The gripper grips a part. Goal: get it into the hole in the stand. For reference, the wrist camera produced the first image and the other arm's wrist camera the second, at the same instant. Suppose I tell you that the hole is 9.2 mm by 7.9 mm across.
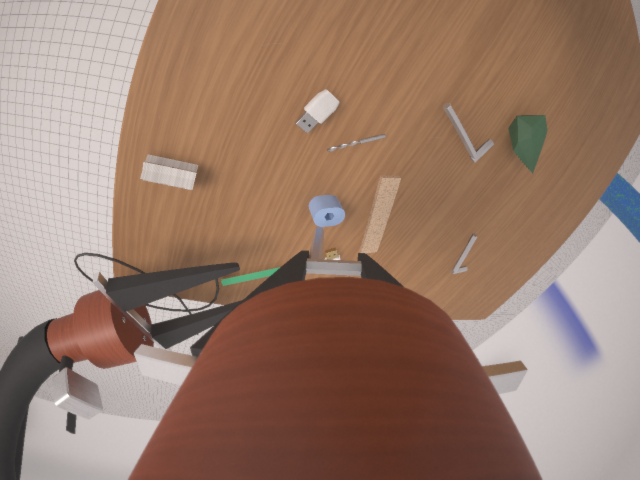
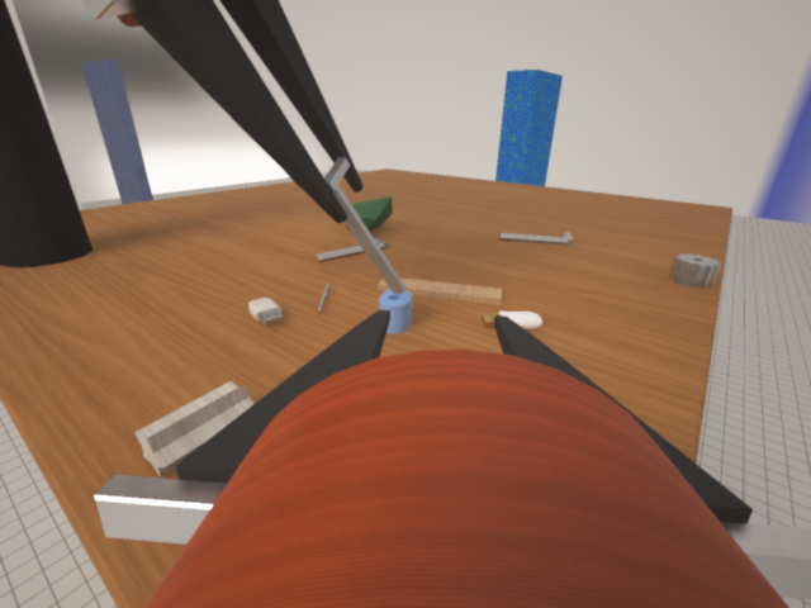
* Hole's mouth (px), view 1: (329, 216)
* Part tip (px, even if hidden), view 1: (319, 231)
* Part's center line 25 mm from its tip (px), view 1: (318, 240)
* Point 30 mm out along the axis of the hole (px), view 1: (339, 240)
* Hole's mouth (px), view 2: (394, 297)
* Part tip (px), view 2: (400, 290)
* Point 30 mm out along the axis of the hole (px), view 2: (394, 254)
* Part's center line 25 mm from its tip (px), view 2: (379, 260)
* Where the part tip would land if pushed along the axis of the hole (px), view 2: (399, 305)
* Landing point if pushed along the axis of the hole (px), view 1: (316, 223)
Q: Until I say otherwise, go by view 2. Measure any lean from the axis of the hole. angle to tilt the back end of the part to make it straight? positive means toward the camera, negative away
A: -12°
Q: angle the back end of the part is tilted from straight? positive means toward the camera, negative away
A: +12°
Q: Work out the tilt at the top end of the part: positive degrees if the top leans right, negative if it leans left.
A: -29°
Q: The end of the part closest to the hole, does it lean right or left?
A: It leans right.
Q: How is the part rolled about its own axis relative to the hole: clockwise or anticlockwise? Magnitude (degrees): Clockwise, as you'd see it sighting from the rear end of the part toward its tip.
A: 0 degrees
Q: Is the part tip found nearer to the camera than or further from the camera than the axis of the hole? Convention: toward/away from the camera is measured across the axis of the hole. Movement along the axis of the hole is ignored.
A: Nearer
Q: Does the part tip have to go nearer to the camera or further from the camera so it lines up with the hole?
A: Further
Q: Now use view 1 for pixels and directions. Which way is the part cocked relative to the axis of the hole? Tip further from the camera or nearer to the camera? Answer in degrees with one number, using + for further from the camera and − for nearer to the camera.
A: 31
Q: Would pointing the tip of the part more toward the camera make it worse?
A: No
